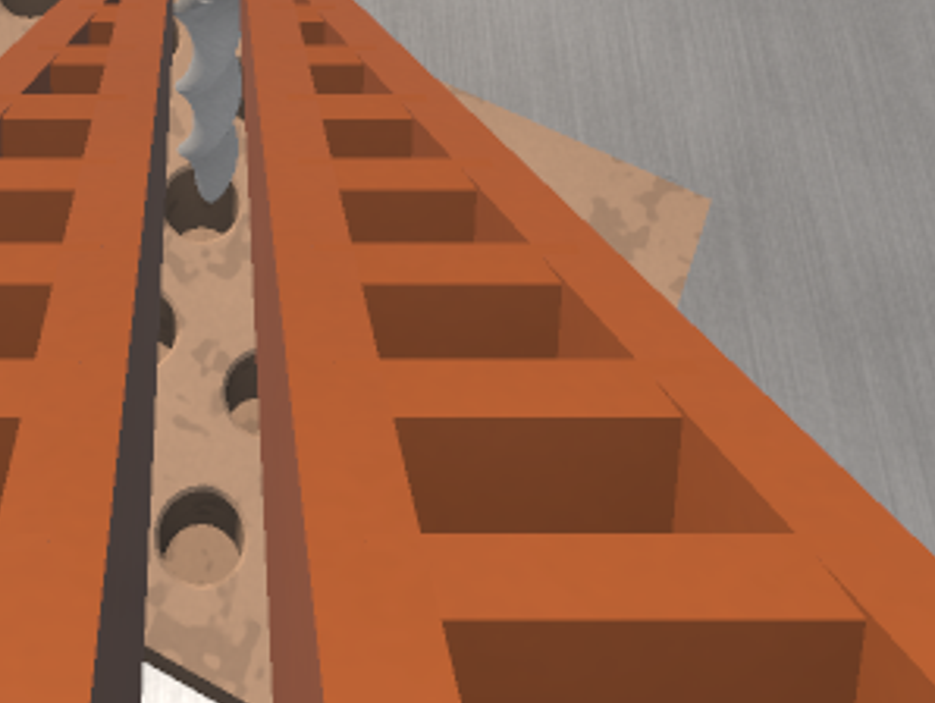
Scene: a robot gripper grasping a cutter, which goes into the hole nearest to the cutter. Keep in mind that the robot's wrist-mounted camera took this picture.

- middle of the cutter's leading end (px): [207, 174]
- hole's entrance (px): [201, 202]
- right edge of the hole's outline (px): [239, 202]
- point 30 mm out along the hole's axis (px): [200, 87]
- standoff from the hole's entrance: 5 mm
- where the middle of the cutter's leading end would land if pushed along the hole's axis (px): [207, 189]
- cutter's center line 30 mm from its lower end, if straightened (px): [208, 51]
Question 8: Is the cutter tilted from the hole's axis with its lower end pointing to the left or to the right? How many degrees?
0°
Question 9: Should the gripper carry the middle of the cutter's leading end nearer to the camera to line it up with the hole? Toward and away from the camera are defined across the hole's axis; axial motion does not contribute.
yes
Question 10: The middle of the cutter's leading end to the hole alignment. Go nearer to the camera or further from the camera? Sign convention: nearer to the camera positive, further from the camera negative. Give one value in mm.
1
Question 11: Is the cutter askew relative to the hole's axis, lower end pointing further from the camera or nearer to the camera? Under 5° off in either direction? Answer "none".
none
